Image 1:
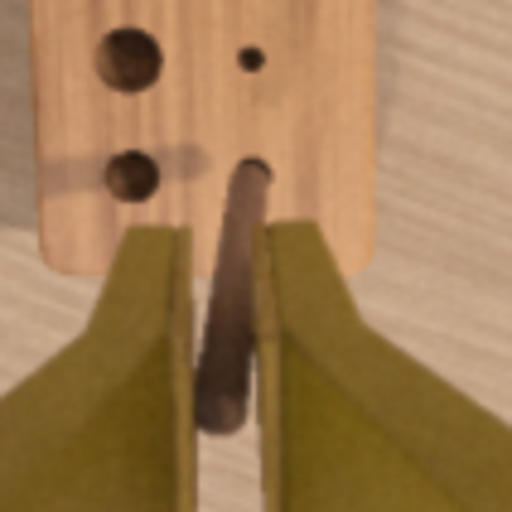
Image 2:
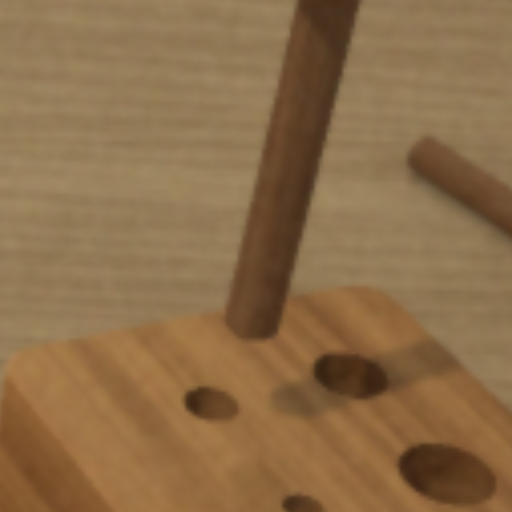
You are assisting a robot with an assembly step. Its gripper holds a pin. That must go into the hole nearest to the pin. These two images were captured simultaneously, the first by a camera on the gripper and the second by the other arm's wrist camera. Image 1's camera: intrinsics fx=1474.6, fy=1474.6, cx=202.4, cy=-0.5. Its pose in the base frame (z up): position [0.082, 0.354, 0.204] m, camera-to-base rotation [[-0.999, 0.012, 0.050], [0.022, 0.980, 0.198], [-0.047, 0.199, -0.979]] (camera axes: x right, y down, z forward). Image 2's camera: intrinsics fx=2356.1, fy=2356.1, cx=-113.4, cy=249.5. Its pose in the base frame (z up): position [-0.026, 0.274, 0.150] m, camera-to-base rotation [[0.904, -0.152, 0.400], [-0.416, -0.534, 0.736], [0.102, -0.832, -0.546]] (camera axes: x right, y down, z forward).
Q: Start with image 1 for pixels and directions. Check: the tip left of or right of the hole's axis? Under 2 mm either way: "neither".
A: neither

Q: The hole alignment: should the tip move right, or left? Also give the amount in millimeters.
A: right, 0.4 mm

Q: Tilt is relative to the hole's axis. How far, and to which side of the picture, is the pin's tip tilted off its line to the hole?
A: 2° to the right

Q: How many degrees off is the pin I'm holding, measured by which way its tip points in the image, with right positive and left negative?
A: 2°

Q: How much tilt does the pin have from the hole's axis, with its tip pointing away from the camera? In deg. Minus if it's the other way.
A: -1

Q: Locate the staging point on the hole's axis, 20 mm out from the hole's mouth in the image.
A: [250, 231]

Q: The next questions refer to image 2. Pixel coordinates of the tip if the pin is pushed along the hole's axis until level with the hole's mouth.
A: [228, 421]

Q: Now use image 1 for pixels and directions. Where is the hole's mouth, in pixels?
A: [252, 176]

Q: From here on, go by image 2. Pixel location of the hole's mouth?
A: [211, 404]

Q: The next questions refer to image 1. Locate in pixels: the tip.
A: [249, 181]

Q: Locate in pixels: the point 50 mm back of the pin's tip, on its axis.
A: [223, 374]

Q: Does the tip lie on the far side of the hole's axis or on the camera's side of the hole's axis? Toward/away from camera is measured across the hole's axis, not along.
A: camera's side

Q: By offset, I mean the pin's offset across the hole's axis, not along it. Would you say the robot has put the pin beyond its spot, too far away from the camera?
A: No

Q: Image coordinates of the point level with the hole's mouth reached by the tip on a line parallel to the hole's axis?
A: [250, 155]

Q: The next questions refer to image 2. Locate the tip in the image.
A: [249, 330]

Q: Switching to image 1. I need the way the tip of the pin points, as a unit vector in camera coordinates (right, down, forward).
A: [0.08, -0.22, 0.97]

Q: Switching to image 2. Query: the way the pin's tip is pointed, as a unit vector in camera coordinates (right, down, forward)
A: [-0.12, 0.85, 0.52]
